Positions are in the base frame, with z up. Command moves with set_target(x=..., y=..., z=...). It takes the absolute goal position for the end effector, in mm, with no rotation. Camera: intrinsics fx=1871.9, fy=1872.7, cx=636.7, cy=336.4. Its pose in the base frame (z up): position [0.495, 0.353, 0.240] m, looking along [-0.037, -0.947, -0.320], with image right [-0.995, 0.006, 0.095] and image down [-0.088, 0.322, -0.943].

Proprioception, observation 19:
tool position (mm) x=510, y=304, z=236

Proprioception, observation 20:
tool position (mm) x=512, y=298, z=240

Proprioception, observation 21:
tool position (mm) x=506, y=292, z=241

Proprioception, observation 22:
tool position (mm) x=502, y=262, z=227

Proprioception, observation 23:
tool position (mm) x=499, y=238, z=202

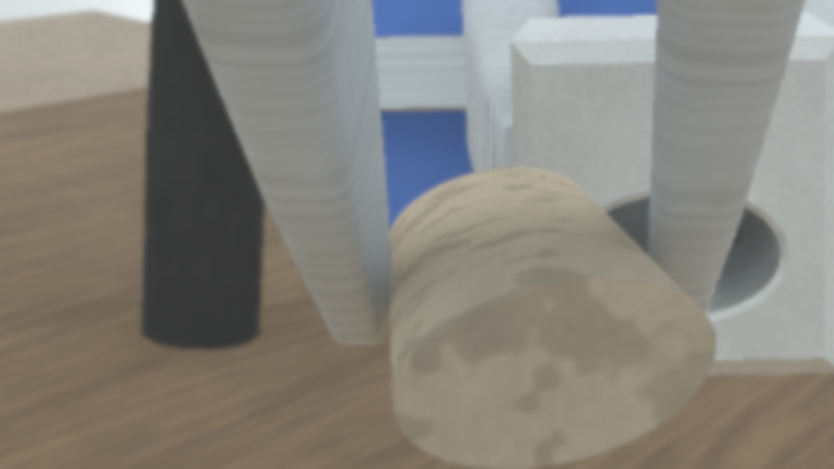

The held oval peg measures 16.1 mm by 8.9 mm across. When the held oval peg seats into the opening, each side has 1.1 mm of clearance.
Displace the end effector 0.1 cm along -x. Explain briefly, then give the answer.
Now at x=499, y=238, z=202
Move by x=-1, y=0, z=0
x: 499 - 1 = 498
y: 238 + 0 = 238
z: 202 + 0 = 202
Final answer: set_target(x=498, y=238, z=202)
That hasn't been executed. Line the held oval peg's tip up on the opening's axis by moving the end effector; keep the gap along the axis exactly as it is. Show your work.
Now at x=499, y=238, z=202
Move by x=-16, y=1, z=-5
x: 499 - 16 = 483
y: 238 + 1 = 239
z: 202 - 5 = 197
Final answer: set_target(x=483, y=239, z=197)
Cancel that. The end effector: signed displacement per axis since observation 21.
x=-7, y=-54, z=-39
